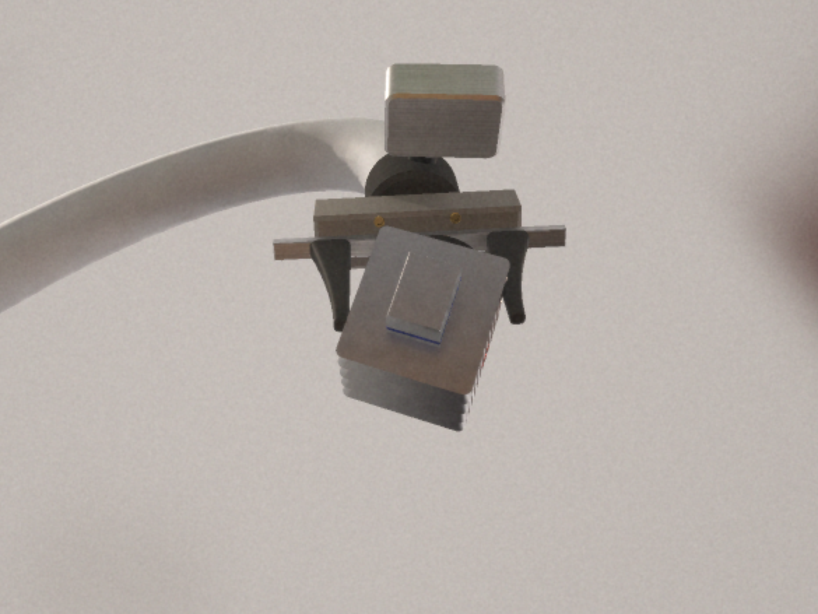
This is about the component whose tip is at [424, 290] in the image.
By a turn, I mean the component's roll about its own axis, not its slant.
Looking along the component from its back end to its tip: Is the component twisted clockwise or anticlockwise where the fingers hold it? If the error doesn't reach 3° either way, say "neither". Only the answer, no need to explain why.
anticlockwise
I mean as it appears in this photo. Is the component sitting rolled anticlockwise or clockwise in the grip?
clockwise
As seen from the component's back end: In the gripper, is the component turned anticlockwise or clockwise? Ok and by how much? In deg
20° anticlockwise
